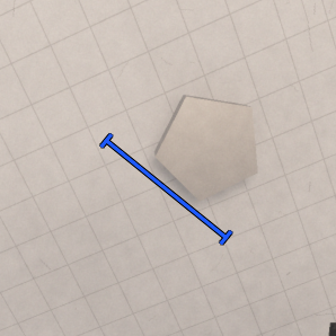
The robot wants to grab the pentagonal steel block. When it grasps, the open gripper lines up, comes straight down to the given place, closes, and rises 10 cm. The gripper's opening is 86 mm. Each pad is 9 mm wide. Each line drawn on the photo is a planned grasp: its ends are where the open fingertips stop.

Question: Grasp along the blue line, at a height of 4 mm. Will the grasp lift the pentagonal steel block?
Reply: No.
